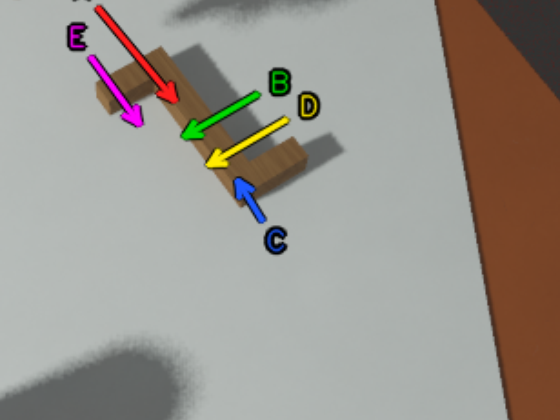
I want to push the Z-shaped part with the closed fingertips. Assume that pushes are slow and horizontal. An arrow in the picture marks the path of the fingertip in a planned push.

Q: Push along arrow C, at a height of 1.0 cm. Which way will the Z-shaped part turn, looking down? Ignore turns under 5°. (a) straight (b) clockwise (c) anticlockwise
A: a

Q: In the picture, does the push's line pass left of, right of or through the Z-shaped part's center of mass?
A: Through it

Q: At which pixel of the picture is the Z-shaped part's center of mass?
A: (200, 125)

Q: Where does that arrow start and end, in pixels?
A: From (262, 220) to (238, 180)
